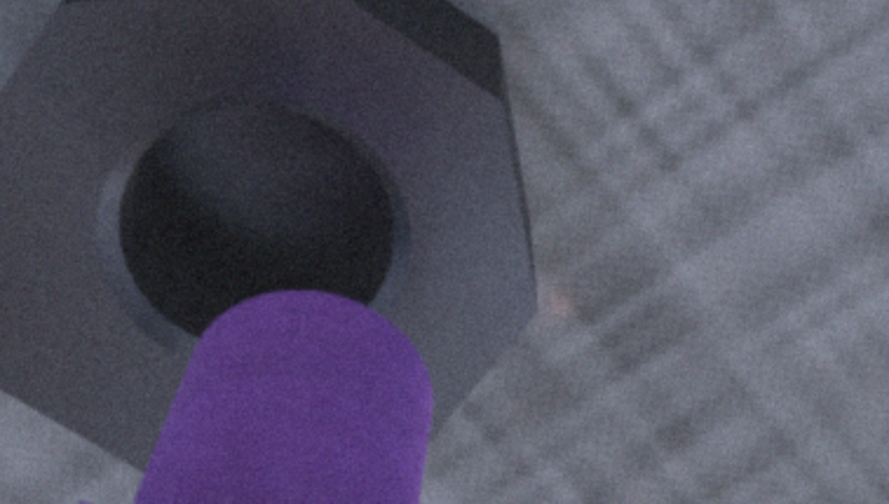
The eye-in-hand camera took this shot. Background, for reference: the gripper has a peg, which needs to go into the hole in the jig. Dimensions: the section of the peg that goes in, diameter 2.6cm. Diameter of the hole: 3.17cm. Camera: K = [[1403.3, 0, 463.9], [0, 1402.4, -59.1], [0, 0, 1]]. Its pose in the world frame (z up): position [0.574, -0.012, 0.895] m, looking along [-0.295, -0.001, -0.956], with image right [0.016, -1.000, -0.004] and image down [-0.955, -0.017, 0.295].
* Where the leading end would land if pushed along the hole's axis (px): [324, 315]
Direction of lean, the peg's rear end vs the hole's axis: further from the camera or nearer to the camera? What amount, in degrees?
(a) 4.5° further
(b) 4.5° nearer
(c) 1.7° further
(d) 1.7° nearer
a
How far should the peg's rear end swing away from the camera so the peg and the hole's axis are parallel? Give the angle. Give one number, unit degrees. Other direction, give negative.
-4.5
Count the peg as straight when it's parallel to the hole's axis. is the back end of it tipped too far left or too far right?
left
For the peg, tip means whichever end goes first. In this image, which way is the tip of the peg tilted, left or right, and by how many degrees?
Right, 2.9 degrees
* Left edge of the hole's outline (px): [116, 211]
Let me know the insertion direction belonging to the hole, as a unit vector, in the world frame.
[0.00, 0.00, -1.00]
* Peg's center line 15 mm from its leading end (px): [285, 487]
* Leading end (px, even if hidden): [312, 385]
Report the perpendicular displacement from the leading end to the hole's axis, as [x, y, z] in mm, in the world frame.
[9.4, 7.9, 0.0]
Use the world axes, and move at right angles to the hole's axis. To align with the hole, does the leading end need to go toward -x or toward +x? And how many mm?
+x, 9.4 mm
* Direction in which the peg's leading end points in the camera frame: [0.07, -0.35, 0.93]
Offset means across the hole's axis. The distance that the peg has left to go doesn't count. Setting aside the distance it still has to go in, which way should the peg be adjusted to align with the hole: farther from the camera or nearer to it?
Nearer
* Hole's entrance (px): [254, 241]
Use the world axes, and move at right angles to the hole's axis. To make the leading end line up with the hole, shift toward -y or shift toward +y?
+y
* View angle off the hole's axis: 30.3°
